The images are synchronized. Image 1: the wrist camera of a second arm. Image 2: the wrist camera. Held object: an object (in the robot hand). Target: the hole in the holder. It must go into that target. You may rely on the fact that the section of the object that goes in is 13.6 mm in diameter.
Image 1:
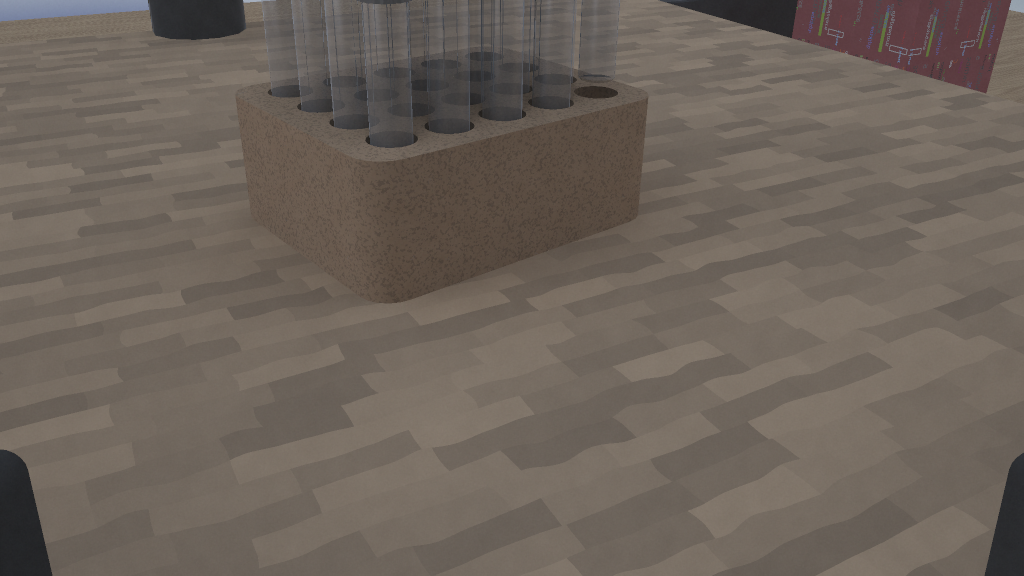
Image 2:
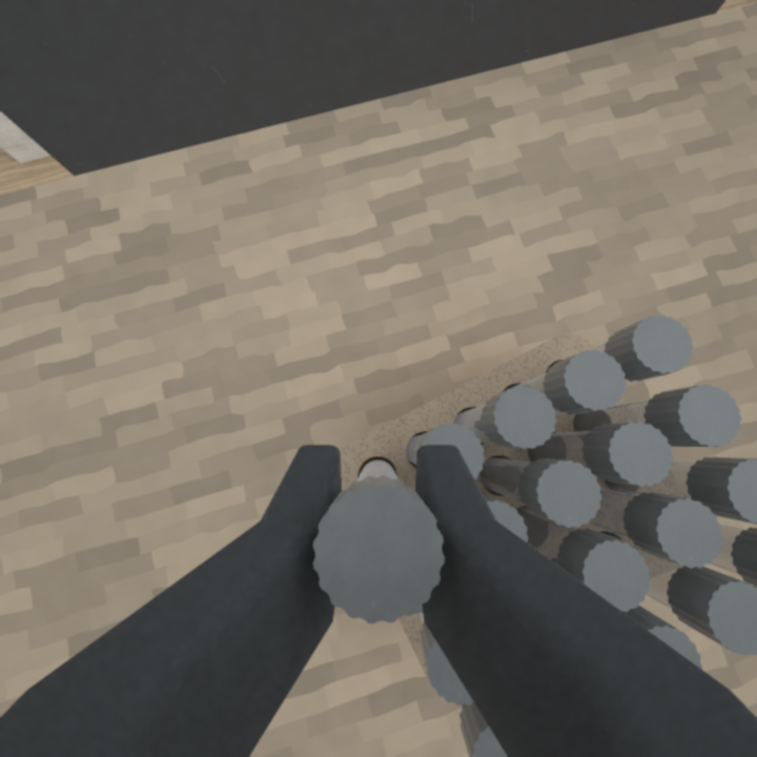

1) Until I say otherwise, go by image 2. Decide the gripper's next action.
It's lined up and straight, so slide it straight in.
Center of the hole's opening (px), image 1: [595, 92]
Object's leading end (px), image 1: [596, 78]
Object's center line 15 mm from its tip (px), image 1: [598, 37]
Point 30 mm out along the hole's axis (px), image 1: [600, 9]
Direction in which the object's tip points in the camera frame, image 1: [-0.02, 0.88, 0.47]
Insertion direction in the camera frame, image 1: [-0.02, 0.88, 0.47]
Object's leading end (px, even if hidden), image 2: [377, 477]
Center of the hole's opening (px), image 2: [377, 476]
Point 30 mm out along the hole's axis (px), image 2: [377, 484]
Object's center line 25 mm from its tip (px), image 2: [378, 484]
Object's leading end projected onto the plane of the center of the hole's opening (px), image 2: [377, 476]
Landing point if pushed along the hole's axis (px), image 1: [595, 92]
